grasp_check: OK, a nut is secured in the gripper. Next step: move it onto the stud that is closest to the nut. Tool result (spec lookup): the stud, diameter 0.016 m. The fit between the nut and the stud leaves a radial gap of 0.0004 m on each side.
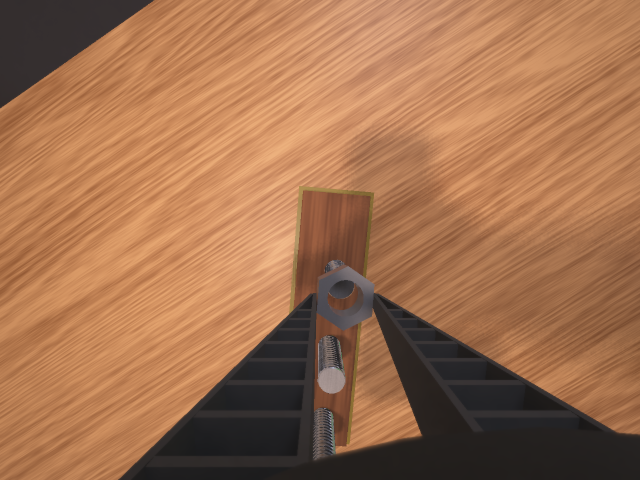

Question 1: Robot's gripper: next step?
Swing the nut's rear end 4° left and 5° toward the bottom of the picture, pivoting on its leading end. Move the nut 2.1 mm toward the top of the picture. Then guide it straight on.

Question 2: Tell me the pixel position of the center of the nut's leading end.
(341, 293)

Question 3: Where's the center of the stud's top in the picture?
(340, 285)

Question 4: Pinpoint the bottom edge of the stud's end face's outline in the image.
(340, 298)

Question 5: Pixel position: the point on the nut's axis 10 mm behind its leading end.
(344, 297)

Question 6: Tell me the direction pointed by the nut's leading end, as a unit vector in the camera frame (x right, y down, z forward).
[-0.06, 0.02, 1.00]

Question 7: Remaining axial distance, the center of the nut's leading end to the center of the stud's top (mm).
Unclear when looking along the axis: probably 3 to 20 mm. A side view would settle it.

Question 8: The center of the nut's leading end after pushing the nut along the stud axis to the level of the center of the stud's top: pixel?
(340, 289)

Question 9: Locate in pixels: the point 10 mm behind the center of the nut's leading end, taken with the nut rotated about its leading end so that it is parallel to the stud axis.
(343, 299)

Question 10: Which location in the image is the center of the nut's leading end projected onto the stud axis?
(341, 289)
